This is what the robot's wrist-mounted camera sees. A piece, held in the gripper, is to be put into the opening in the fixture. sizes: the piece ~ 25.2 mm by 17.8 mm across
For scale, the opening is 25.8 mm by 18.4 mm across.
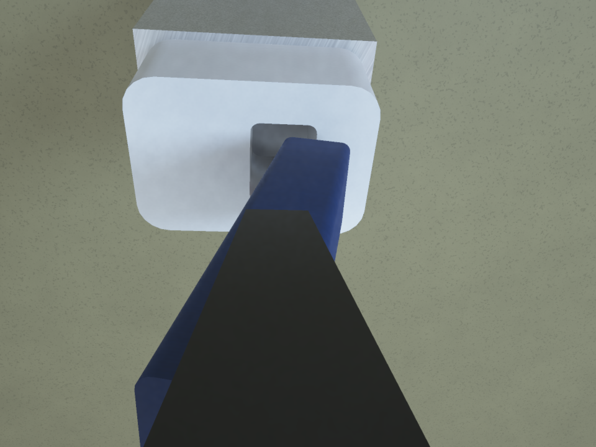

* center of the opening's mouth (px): (282, 165)
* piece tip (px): (313, 184)
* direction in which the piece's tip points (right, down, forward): [0.16, -0.44, 0.89]
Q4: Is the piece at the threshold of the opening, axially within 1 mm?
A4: no
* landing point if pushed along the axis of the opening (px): (310, 164)
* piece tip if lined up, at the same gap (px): (282, 185)
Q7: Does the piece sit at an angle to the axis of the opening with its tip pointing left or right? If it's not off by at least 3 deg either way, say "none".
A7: right
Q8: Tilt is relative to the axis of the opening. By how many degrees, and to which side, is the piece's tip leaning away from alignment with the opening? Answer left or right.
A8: 11 degrees, right
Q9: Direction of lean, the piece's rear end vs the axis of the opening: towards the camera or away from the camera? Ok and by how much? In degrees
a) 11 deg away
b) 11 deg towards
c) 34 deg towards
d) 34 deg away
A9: b
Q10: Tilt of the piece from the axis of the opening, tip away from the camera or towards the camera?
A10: away
